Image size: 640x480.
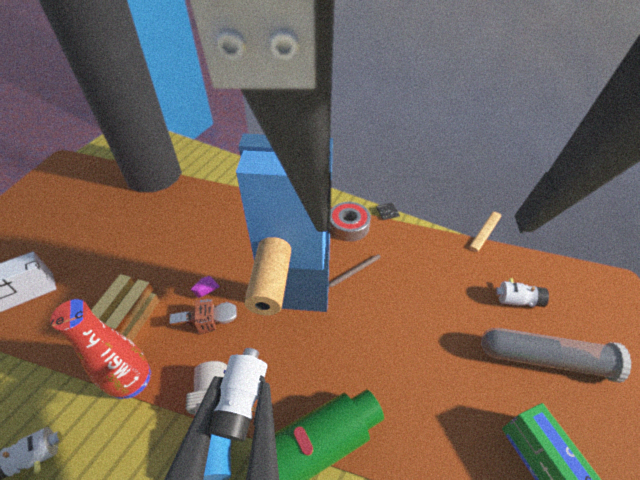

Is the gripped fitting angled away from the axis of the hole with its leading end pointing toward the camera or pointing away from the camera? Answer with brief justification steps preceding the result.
If it were straight, the gripped fitting would be seen about 66° from end-on
It's seen about 73° from end-on
Its rear end leans 73 - 66 = 7° away from the camera, so its leading end points toward the camera
Answer: toward
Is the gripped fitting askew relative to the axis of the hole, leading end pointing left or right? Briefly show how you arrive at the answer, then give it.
Leading end at (251, 350)
30 mm back along its center line: (234, 408)
If it were straight, that would be at (239, 407)
The difference has a component of 4.5 px left
At about 2.04 px/mm, that's 4.5 / 2.04 = 2.2 mm
Its rear end leans asin(2.2 / 30) = 4° that way, so its leading end points right
Answer: right
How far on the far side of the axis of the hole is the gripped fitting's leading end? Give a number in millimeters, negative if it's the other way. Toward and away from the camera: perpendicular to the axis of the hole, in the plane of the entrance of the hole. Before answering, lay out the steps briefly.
Leading end at (251, 350), hole at (262, 306)
Gap along the axis ≈ 30.2 mm
Pushed straight in, it lands at (261, 303)
Its miss has a component of 3.0 px toward the camera
Scale that way ≈ 0.87 px/mm
Offset = 3.0 / 0.87 = 3.4 mm
Answer: -3.4
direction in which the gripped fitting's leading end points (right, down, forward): [0.18, -0.81, 0.56]
